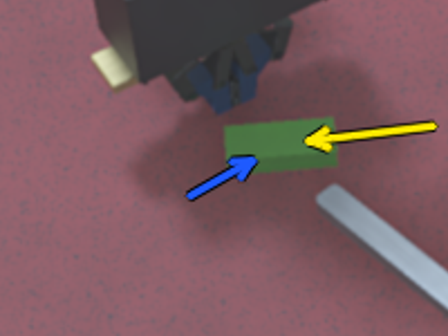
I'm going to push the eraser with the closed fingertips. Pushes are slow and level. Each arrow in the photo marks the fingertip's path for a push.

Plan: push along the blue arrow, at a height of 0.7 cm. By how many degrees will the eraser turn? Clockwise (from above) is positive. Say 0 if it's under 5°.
9
